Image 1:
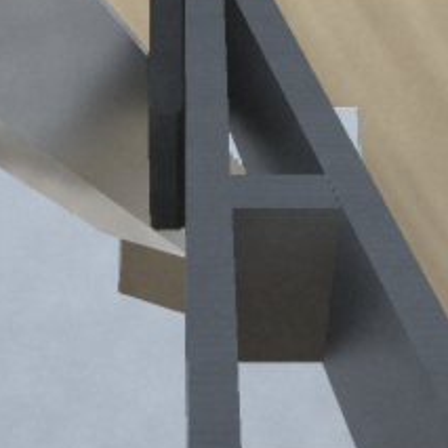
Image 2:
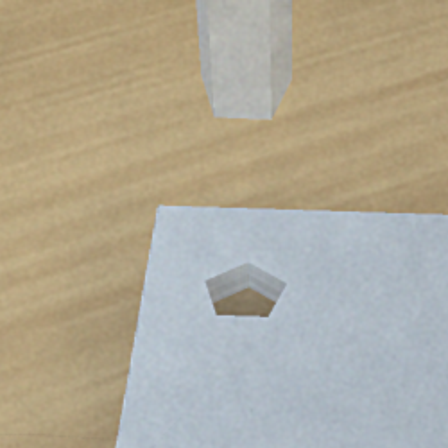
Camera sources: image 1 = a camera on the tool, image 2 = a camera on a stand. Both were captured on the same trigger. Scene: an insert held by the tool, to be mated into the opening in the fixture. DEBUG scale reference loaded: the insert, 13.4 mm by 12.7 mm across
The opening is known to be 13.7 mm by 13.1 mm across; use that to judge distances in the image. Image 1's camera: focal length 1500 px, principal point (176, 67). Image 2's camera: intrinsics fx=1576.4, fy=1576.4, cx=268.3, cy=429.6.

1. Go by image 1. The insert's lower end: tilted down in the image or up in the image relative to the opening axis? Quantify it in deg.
1° up
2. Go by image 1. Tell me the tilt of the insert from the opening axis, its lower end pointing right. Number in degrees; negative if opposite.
13
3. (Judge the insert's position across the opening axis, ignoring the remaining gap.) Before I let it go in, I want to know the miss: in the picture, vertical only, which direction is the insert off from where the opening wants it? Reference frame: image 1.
Down
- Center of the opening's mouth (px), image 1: (171, 254)
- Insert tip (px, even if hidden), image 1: (170, 183)
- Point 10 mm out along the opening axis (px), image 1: (171, 237)
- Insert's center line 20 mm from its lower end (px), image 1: (108, 127)
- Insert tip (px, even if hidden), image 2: (245, 90)
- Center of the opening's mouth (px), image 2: (244, 291)
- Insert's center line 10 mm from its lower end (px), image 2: (244, 42)
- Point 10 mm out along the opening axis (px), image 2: (243, 245)
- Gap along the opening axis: 40 mm
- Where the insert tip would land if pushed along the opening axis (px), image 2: (251, 291)
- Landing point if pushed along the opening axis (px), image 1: (171, 264)
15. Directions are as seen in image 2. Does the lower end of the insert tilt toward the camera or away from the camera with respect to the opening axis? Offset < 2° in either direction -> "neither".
Away
